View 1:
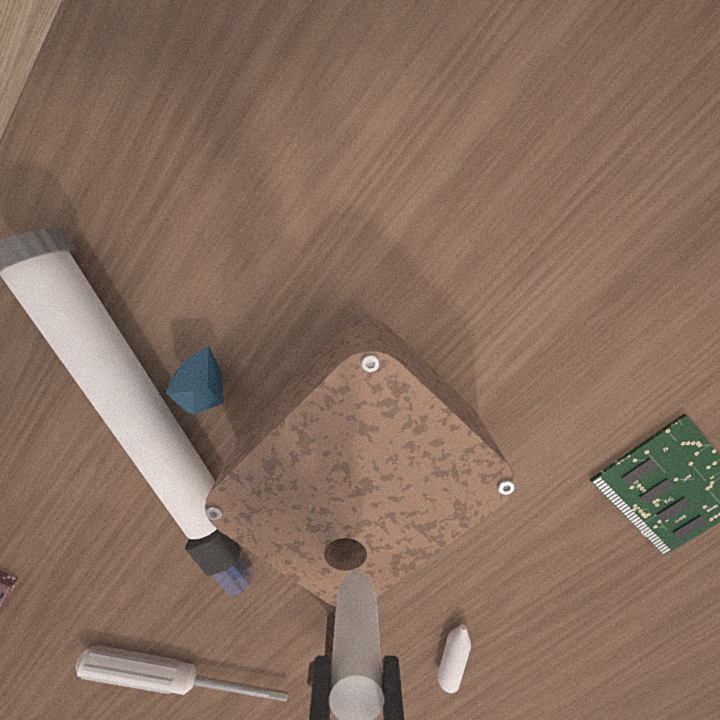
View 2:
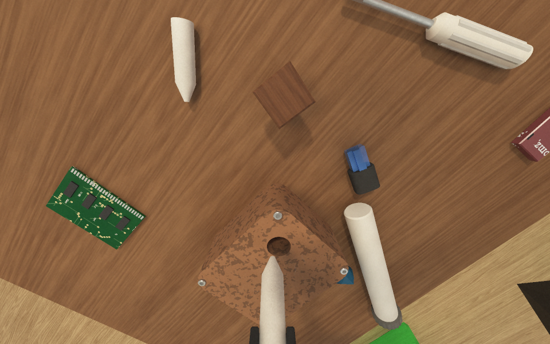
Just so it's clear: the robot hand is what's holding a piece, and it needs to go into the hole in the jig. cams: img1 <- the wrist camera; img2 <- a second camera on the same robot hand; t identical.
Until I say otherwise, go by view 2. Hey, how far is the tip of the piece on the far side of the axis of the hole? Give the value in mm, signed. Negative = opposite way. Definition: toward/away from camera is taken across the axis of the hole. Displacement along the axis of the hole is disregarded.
0.9
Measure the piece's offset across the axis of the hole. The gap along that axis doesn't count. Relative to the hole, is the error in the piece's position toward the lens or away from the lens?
Away from the lens
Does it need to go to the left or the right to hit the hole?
right
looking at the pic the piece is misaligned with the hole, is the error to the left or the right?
to the left
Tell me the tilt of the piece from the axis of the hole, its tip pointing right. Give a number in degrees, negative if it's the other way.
0.3
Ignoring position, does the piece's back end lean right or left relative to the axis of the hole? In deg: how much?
left, 0.3°
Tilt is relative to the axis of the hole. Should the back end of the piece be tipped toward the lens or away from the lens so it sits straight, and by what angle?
Toward the lens, 14.8°
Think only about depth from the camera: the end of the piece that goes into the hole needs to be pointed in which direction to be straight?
Away from the camera
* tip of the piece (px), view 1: [356, 572]
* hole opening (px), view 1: [345, 554]
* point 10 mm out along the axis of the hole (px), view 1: [344, 581]
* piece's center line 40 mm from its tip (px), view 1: [356, 696]
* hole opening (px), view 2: [278, 246]
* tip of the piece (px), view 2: [272, 257]
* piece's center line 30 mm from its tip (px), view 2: [272, 319]
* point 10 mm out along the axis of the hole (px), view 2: [279, 259]
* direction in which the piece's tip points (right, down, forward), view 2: [0.00, -0.58, 0.82]
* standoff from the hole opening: 7.6 mm
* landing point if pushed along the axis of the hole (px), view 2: [272, 248]
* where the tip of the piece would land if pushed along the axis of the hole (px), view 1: [356, 552]
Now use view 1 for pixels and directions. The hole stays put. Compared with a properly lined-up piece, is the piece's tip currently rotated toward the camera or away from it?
The tip is rotated 14.8° away from the camera.
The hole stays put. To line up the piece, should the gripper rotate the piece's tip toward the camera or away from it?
Rotate the tip 14.8° toward the camera.
